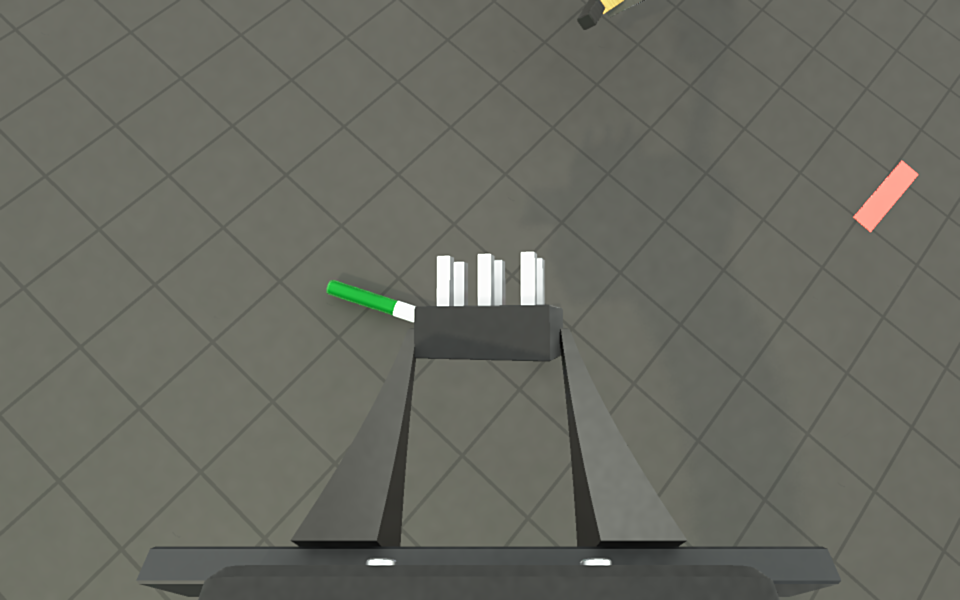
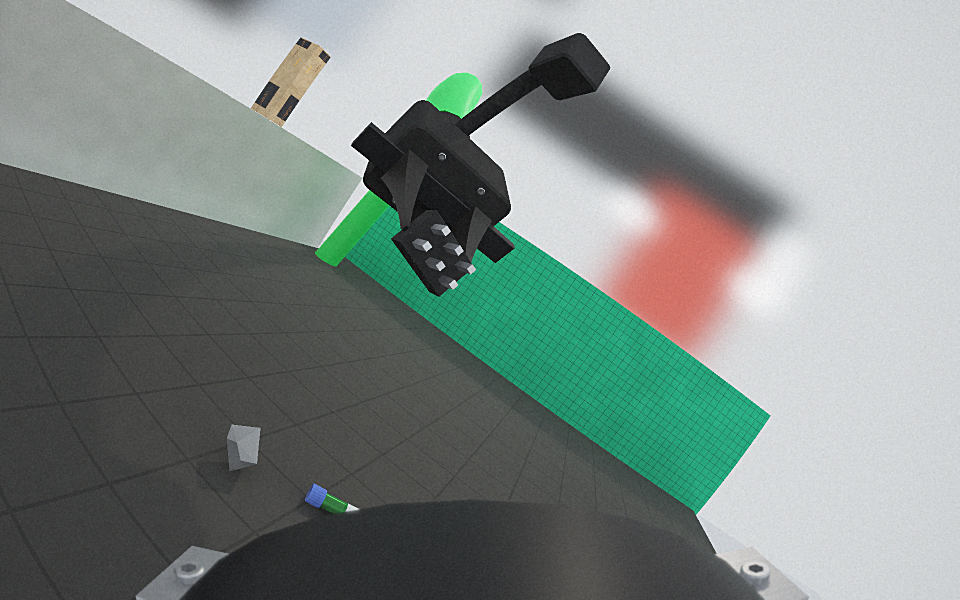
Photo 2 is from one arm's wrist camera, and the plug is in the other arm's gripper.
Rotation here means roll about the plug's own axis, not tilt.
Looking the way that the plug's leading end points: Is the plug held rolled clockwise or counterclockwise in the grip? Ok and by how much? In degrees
counterclockwise, 17°
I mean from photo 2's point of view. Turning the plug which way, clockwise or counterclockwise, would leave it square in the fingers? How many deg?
counterclockwise, 17°
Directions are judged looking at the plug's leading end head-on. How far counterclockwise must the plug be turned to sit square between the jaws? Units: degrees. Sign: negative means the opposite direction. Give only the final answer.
+17
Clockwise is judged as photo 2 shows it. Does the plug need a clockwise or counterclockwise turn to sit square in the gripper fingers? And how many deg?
counterclockwise, 17°
